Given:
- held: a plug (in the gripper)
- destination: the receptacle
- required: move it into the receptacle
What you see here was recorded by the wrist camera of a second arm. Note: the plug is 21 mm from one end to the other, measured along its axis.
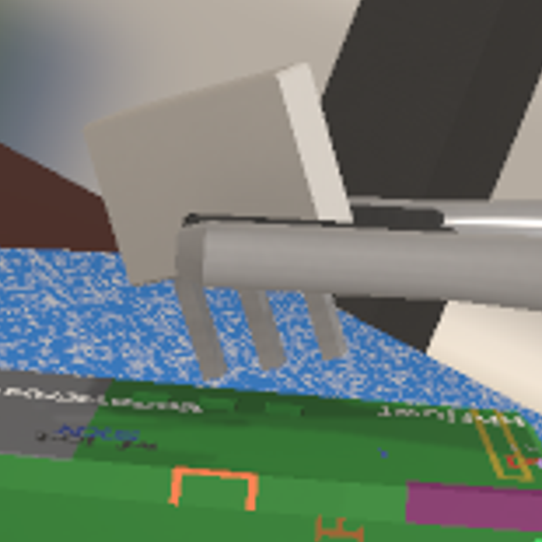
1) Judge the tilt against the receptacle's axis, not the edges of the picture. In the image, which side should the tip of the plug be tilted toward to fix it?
Left
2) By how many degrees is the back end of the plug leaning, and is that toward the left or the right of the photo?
21°, toward the left.
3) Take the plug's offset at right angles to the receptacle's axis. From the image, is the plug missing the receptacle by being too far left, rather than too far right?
No
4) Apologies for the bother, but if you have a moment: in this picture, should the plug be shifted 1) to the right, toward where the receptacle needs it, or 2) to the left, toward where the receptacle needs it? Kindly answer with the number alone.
2
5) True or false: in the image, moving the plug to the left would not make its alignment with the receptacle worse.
True
